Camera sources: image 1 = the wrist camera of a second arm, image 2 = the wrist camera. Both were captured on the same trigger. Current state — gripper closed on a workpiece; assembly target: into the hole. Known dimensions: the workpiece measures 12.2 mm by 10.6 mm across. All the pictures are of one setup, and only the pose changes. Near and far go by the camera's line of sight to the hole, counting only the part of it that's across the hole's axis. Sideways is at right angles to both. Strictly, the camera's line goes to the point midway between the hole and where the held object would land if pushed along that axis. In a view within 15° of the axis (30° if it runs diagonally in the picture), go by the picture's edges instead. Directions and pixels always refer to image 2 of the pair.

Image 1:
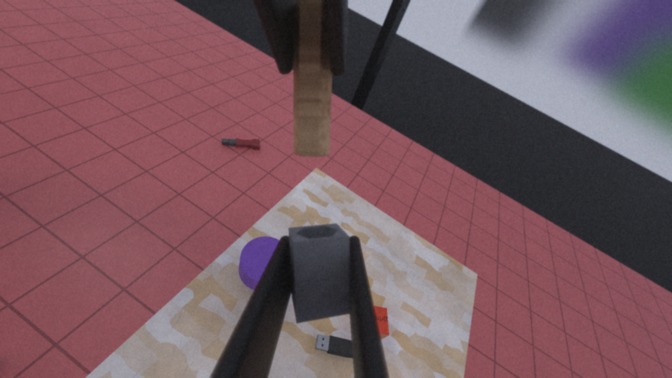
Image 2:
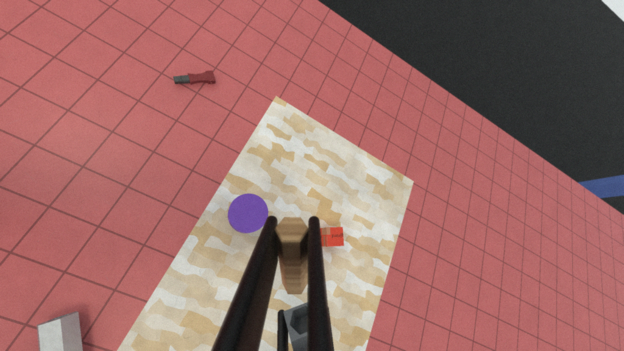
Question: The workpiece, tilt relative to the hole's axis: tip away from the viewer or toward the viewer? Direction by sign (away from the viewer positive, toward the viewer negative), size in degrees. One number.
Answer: 6
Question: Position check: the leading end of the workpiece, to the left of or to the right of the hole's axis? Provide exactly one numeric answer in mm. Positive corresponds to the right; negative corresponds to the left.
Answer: -0.9
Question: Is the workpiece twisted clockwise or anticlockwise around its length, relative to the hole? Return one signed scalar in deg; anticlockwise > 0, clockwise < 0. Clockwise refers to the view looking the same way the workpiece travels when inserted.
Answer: -20
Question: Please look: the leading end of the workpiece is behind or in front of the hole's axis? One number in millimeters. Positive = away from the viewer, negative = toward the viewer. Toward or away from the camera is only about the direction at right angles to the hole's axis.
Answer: 6.6
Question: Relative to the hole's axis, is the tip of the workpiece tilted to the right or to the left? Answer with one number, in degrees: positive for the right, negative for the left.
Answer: -3
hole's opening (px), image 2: [302, 319]
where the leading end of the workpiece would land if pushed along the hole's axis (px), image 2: [299, 307]
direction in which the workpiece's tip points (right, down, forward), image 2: [-0.02, 0.73, 0.68]

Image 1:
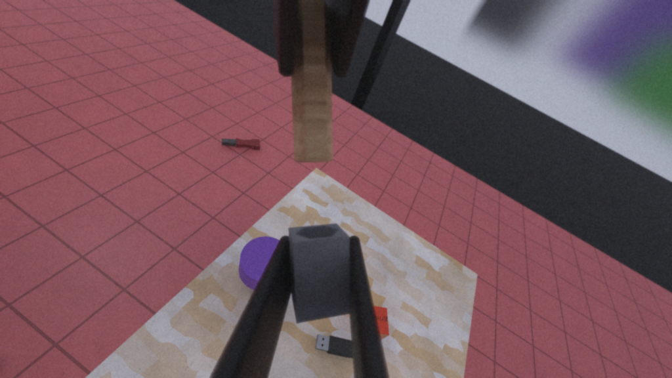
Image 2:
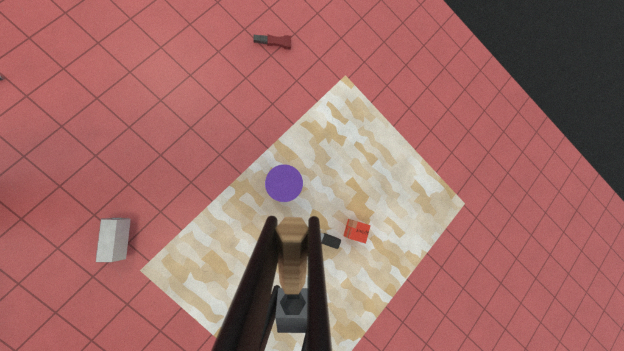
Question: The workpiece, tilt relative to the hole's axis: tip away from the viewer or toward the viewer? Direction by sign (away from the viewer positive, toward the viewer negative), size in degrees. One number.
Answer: 0
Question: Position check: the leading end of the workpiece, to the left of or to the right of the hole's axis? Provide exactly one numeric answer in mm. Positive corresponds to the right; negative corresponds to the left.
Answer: -0.2
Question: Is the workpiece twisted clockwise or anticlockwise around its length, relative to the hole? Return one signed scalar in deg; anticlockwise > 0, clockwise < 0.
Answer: 0
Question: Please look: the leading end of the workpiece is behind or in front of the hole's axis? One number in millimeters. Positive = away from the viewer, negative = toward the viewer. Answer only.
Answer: 0.5
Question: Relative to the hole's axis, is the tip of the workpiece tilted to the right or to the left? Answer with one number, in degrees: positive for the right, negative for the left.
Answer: 0
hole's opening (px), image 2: [292, 302]
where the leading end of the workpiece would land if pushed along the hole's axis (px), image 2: [292, 301]
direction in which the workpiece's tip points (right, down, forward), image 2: [-0.05, 0.73, 0.68]

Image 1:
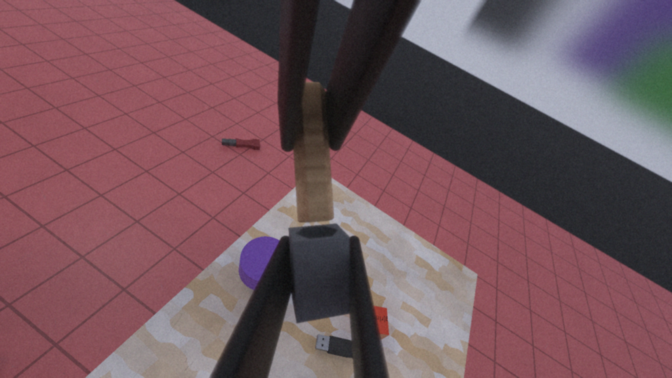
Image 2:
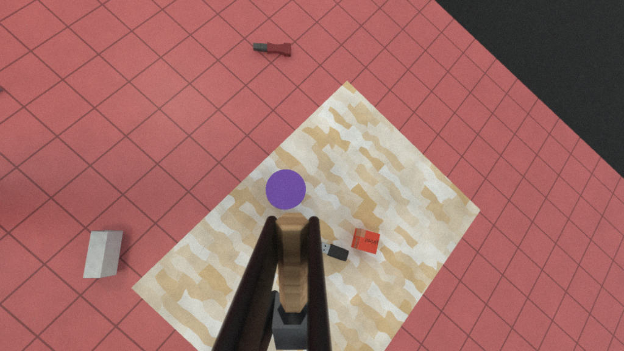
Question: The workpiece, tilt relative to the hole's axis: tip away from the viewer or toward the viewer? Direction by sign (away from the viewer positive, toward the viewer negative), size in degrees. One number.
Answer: -12
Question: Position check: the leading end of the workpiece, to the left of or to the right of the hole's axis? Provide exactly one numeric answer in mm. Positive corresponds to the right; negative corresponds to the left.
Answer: 0.4
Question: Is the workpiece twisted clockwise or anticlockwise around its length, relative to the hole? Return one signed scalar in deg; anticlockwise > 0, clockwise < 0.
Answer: 0
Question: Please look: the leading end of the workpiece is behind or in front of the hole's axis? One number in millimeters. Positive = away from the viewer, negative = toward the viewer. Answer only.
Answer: 1.9
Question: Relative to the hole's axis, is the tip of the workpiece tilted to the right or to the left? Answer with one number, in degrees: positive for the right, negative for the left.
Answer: -1
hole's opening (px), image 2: [293, 309]
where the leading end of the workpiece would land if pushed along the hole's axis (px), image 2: [293, 305]
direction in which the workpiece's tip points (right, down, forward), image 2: [-0.02, 0.89, 0.45]

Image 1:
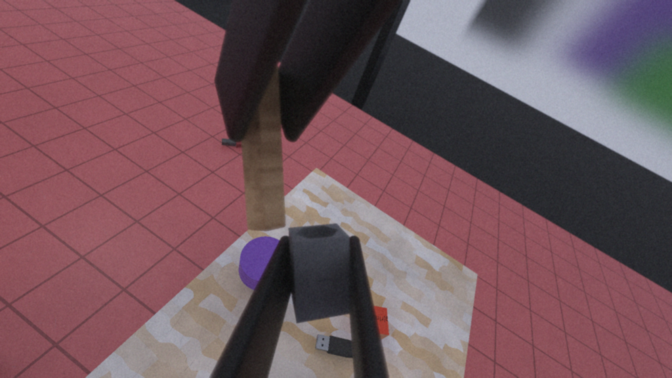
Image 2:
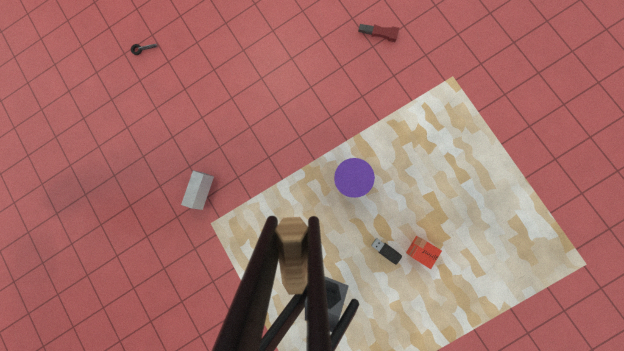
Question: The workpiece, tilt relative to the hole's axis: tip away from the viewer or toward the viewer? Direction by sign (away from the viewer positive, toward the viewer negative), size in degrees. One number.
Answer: 0
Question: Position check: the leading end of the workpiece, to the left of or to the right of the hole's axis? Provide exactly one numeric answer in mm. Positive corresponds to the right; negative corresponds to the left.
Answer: -15.5
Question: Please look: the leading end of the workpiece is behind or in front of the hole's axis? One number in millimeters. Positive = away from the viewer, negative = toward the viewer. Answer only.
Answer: 2.3
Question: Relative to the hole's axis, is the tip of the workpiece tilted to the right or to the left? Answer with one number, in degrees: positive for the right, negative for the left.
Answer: 0
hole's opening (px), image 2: [327, 293]
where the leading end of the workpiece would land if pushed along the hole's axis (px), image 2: [295, 287]
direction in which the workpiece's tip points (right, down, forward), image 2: [-0.02, 0.73, 0.68]

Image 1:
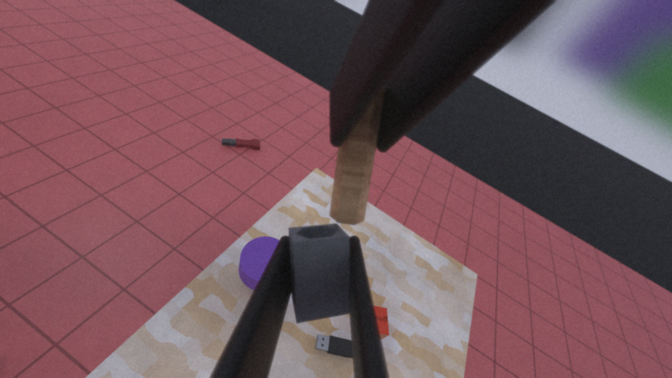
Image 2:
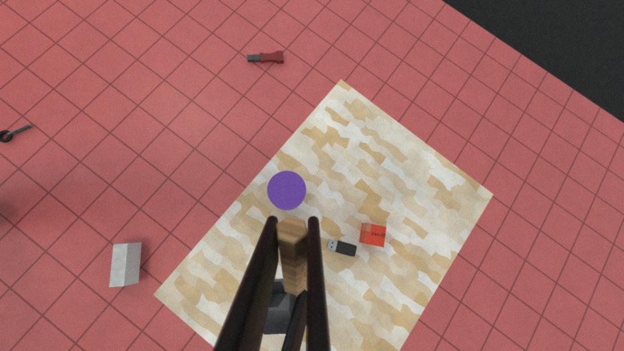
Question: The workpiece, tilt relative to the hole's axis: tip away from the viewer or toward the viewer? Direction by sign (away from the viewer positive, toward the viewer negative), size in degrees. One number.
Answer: 8
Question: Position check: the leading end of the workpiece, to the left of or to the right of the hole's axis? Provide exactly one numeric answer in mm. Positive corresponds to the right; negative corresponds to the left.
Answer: 11.5
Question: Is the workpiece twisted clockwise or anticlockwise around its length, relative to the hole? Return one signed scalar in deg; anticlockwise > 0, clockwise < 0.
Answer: -18
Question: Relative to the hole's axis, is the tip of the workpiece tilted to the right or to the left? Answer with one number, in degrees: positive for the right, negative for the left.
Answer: -4
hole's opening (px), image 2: [272, 294]
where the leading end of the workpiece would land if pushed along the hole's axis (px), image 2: [295, 285]
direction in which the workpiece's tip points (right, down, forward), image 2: [-0.02, 0.73, 0.68]

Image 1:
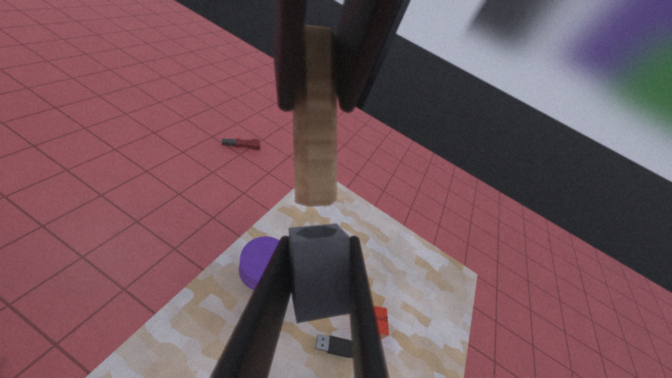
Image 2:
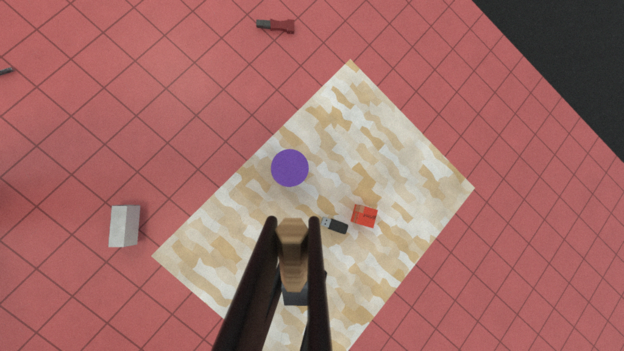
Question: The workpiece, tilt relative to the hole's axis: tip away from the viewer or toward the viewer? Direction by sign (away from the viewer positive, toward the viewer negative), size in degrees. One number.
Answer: 1
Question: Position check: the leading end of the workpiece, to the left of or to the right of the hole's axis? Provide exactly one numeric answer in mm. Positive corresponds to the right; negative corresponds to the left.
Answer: -2.4
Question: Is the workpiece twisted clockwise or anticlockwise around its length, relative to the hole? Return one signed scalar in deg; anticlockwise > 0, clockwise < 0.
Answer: 1
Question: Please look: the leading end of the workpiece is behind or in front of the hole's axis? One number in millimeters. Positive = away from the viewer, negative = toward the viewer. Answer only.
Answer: -8.3
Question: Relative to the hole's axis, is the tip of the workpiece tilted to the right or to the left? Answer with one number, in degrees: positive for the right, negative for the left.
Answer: -1
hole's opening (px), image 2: [298, 273]
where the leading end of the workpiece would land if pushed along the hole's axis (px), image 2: [294, 290]
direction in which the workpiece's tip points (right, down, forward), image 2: [-0.03, 0.71, 0.71]
